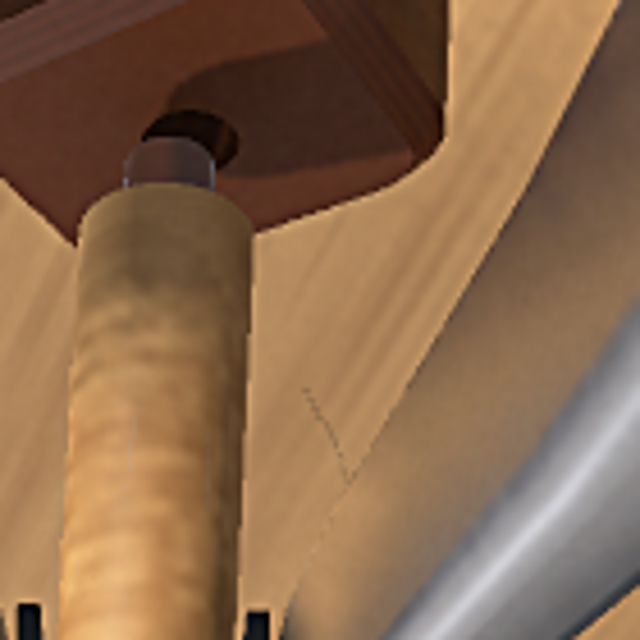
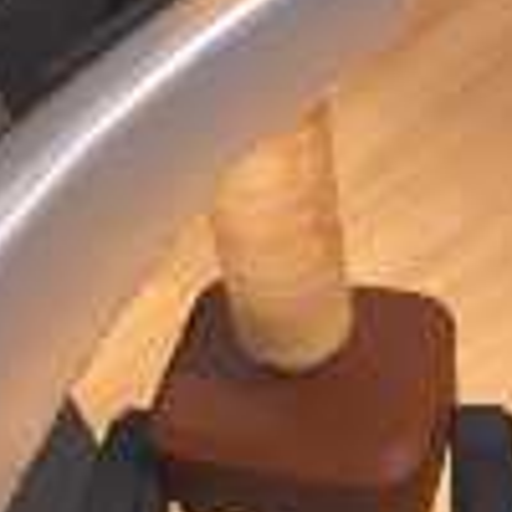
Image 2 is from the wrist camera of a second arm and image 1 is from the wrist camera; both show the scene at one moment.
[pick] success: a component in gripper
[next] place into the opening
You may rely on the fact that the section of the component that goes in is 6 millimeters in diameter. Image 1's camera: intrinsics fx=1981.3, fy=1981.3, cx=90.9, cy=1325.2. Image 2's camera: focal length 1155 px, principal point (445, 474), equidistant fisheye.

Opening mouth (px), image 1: (190, 143)
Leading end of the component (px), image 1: (170, 164)
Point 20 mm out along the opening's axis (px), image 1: (176, 432)
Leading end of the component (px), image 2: (299, 353)
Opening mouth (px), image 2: (298, 355)
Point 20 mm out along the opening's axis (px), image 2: (272, 217)
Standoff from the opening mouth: 1.9 mm
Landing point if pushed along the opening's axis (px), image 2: (302, 365)
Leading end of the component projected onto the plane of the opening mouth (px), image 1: (171, 137)

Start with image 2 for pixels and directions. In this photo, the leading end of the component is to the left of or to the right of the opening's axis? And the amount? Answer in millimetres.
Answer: Right, 0.2 mm

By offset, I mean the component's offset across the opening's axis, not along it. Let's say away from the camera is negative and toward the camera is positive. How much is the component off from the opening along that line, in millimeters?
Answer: +1.4 mm

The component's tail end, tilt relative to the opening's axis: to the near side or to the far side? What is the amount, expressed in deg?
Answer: Near side, 0.1°

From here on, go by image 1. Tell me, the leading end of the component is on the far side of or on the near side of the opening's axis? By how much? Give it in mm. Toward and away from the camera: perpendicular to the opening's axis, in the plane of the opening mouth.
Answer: Near side, 0.6 mm
